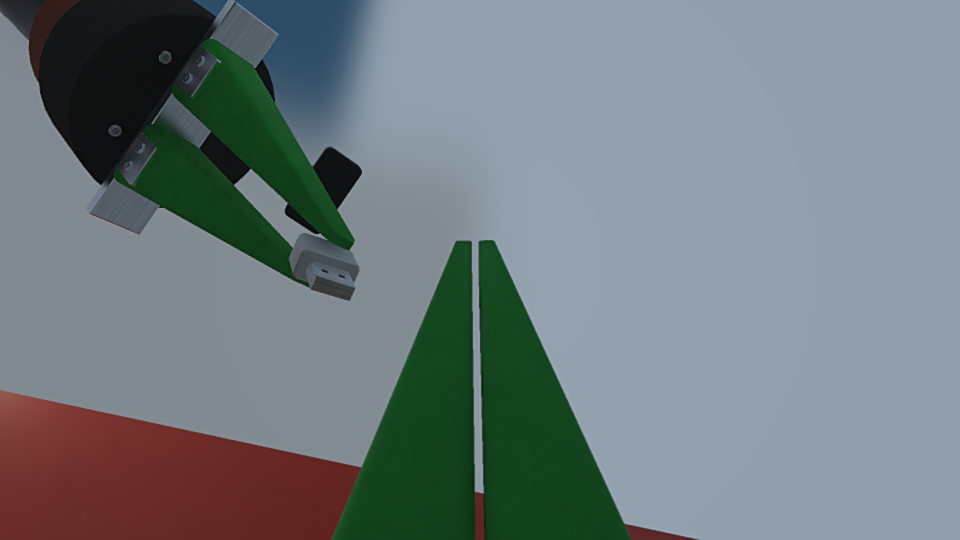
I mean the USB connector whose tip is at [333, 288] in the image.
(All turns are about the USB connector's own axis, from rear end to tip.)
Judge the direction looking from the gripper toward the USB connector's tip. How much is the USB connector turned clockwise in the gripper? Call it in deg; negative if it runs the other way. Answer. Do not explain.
14
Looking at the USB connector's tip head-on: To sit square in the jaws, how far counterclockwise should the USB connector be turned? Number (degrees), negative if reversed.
-14
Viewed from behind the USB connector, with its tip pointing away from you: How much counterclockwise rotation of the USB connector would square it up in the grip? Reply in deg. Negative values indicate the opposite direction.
14
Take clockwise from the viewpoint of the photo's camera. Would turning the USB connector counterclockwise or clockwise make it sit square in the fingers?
Clockwise
